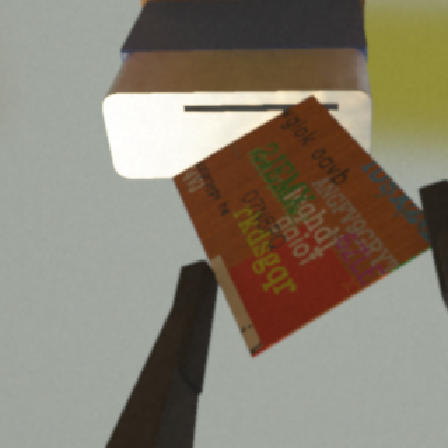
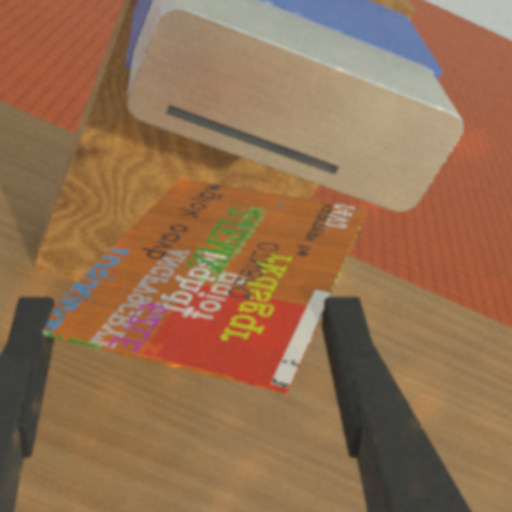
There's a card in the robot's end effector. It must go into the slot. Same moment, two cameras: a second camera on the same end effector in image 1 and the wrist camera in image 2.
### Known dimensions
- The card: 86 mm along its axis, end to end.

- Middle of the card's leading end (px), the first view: (243, 135)
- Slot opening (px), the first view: (261, 107)
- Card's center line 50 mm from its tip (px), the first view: (296, 216)
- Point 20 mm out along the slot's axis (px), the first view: (257, 136)
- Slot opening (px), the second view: (254, 140)
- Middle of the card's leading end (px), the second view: (270, 194)
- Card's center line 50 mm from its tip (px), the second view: (212, 276)
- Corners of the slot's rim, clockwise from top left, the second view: (168, 104), (339, 166), (335, 174), (165, 113)
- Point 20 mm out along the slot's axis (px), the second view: (259, 173)
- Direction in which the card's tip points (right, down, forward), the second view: [0.35, -0.43, 0.83]
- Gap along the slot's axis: 24.6 mm
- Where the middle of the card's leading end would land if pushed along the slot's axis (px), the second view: (263, 153)
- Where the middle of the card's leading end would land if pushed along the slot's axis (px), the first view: (248, 101)

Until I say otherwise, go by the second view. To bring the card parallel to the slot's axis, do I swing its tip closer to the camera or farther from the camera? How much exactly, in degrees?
Closer, 10.7°

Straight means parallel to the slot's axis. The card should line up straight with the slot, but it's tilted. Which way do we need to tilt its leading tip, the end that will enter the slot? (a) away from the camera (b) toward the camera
b

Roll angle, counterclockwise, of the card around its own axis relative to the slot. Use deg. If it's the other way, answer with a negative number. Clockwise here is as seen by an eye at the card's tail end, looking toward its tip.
21.5

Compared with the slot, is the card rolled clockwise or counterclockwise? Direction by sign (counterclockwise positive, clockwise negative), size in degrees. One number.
21.5

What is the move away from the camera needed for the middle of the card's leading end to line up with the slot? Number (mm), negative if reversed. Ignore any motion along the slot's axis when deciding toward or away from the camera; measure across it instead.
-4.8

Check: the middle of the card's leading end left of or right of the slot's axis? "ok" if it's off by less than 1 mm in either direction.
Right
